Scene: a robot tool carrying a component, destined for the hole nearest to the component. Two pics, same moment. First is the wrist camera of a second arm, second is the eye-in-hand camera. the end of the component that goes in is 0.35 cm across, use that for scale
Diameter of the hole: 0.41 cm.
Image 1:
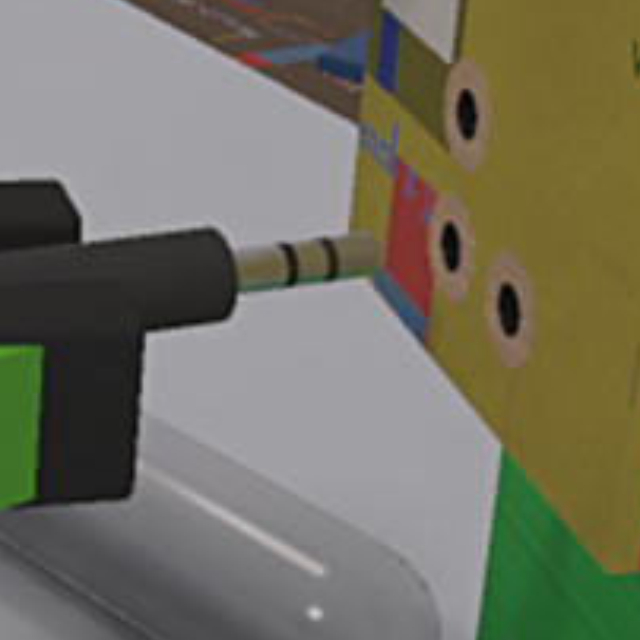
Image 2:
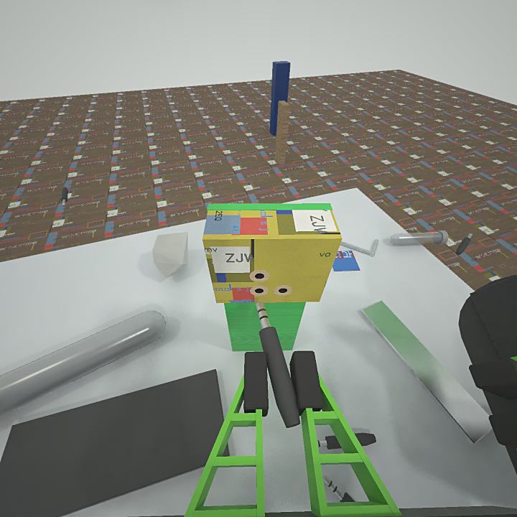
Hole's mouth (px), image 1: (451, 247)
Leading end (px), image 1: (373, 253)
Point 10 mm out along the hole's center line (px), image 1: (328, 253)
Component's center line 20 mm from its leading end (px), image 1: (143, 284)
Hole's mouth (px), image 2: (259, 290)
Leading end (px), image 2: (259, 302)
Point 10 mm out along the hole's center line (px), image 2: (259, 309)
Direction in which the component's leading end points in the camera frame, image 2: [-0.23, -0.71, 0.66]
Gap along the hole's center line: 6.3 mm
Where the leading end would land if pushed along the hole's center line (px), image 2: (259, 291)
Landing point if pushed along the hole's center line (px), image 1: (450, 249)
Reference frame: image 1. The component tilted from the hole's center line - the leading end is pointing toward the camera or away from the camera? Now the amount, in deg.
Away, 11°
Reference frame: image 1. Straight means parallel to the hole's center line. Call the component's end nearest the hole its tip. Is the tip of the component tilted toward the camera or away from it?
away
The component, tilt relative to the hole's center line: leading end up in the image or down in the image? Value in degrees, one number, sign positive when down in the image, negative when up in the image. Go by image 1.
-4
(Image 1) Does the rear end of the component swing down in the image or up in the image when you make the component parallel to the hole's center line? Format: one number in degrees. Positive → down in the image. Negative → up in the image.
-4
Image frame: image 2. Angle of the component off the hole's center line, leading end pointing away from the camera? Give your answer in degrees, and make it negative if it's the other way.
1
